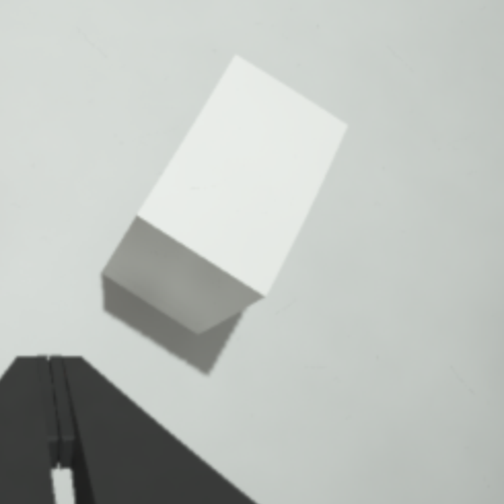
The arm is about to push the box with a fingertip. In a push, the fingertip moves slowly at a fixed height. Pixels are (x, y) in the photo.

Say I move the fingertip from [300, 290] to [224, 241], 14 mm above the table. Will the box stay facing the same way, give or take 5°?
Yes
